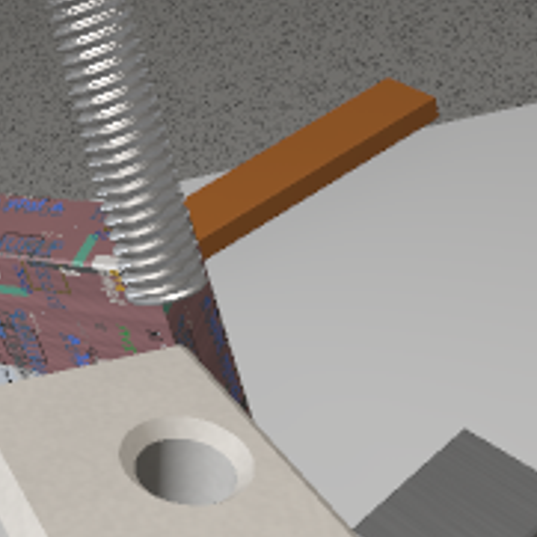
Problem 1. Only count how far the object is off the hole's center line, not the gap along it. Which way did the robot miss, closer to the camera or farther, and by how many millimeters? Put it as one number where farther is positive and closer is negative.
+15.0 mm
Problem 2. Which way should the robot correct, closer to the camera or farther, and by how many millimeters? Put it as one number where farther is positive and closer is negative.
-15.0 mm
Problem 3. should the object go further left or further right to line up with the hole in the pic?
further right
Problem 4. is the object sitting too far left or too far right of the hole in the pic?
too far left
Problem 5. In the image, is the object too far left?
Yes
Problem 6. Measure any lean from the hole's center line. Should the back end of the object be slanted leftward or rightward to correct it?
It should be slanted rightward.
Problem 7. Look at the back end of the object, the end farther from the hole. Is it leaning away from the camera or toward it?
Away
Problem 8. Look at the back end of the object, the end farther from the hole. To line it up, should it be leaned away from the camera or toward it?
Toward it
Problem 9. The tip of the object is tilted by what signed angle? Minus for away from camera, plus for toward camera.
+12.3°
